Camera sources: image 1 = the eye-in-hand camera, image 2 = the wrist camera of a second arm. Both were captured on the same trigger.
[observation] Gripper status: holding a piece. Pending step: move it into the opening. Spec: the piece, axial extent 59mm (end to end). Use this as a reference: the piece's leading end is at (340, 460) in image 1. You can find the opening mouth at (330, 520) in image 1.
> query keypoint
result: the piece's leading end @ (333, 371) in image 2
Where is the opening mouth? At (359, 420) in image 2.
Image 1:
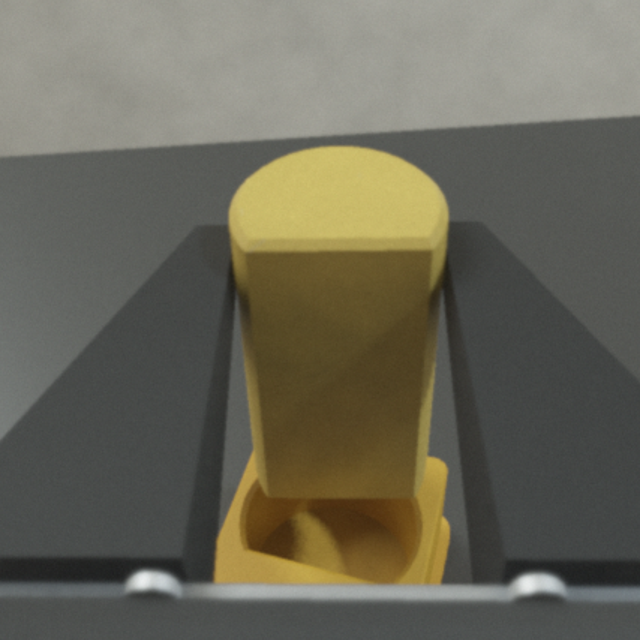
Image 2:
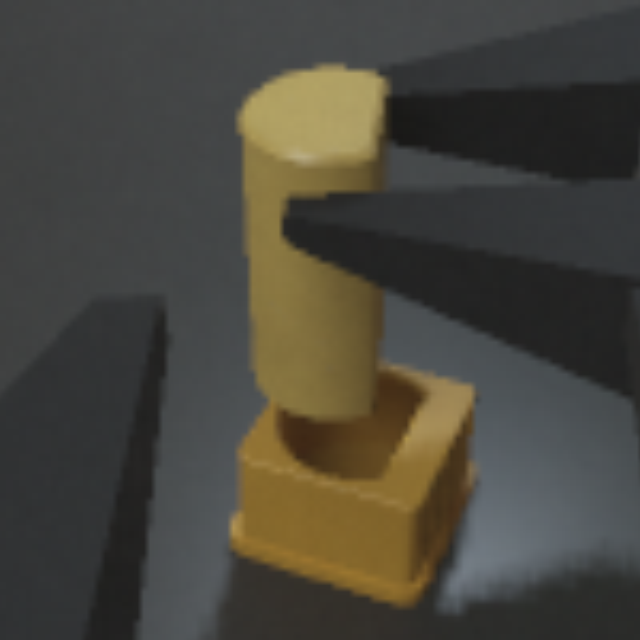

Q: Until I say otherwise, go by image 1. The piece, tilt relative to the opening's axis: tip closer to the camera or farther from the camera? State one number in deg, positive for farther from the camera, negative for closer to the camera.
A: -2
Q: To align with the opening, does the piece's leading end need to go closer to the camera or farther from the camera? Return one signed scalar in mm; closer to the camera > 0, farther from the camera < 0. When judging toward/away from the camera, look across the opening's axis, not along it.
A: 5.7
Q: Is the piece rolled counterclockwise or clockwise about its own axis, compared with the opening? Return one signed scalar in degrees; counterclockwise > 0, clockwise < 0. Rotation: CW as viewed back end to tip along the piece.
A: 15
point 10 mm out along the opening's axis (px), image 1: (329, 489)
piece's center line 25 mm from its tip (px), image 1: (339, 367)
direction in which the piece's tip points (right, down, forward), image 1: [0.04, 0.76, 0.64]
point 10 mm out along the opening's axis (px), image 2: (361, 382)
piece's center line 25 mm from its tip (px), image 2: (332, 268)
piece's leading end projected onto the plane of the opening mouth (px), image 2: (332, 411)
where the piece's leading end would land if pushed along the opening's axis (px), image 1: (340, 493)
